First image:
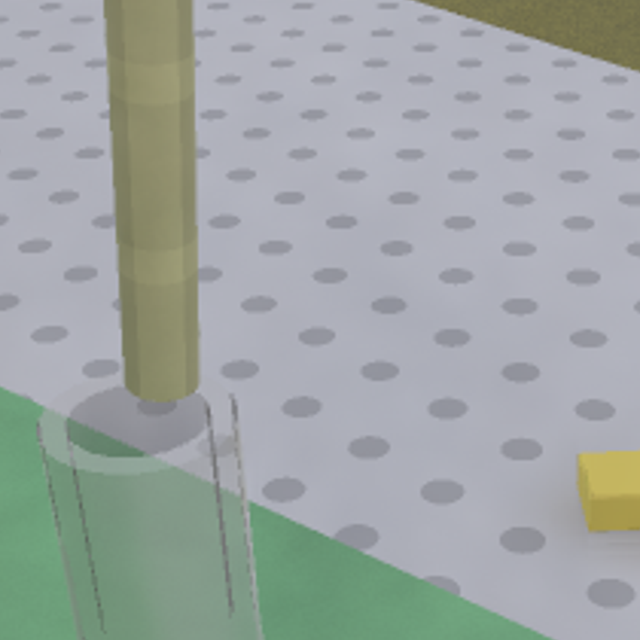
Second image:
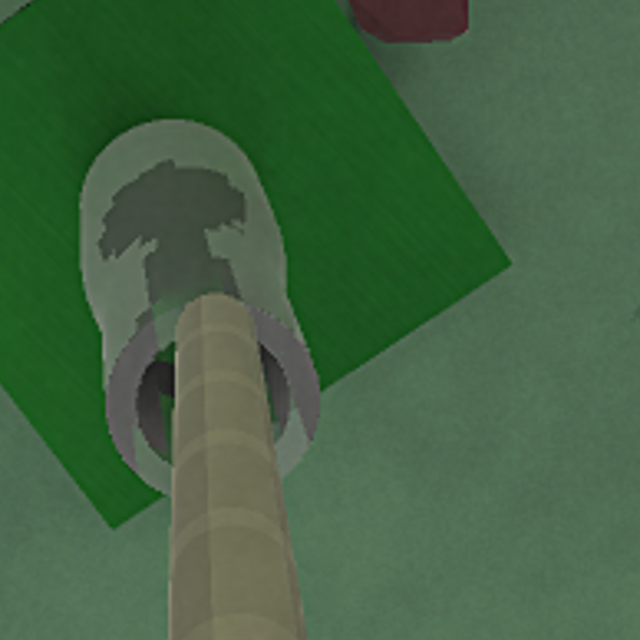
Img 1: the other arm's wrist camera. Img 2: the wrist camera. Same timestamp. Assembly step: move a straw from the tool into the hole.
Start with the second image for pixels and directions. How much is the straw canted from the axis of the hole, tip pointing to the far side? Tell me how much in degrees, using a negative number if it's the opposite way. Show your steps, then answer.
If it were straight, the straw would be seen about 18° from end-on
It's seen about 12° from end-on
Its tail end leans 18 - 12 = 6° to the near side, so its tip points to the far side
Final answer: 6

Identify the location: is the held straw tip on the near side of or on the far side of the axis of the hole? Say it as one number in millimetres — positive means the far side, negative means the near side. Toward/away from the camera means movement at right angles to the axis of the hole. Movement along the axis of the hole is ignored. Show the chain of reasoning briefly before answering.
The second image: tip at [215, 332], hole at [213, 403]
The first image: tip at [161, 380], hole at [138, 418]
Let g be the gap along the axis, d the offset away from the second image's camera, and s the offset to the right in the second image
s ≈ 2.0 mm
In the second image it looks -7.2 mm out along the axis: 0.35 g + 0.94 d - 0.01 s = -7.2
In the first image it looks 3.8 mm out along the axis: 0.86 g + 0.47 d - 0.21 s = 3.8
Solving: g = 11.4 mm, d = -11.9 mm
Final answer: -11.9

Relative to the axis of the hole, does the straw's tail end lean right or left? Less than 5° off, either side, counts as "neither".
neither
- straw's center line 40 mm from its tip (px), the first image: [149, 25]
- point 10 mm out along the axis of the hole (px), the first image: [127, 345]
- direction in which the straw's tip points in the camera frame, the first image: [-0.08, 0.77, 0.63]
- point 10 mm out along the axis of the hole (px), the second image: [220, 436]
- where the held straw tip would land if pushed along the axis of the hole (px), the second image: [208, 300]
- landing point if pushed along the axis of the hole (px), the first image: [173, 466]

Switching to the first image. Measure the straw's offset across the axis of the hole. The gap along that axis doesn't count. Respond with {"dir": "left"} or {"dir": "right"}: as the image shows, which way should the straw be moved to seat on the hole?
{"dir": "left"}

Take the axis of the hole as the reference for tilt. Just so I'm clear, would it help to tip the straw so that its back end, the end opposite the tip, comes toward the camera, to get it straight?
No

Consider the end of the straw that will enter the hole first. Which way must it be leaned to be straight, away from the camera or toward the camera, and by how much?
Toward the camera, 5°
